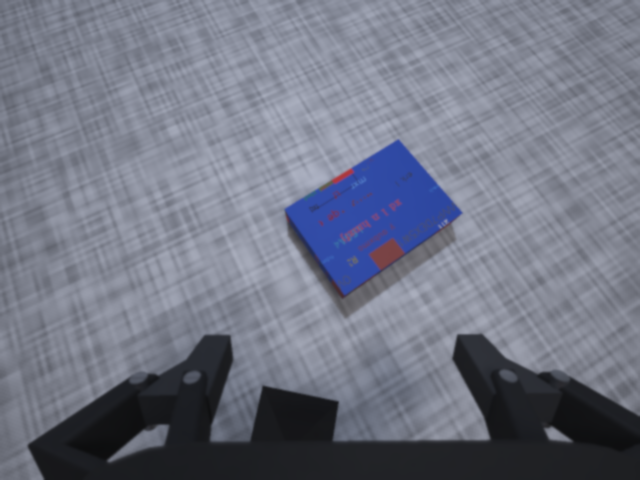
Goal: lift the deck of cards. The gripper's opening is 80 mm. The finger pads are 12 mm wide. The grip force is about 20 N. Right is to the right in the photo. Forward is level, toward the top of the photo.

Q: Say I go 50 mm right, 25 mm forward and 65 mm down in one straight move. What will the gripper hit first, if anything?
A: Nothing
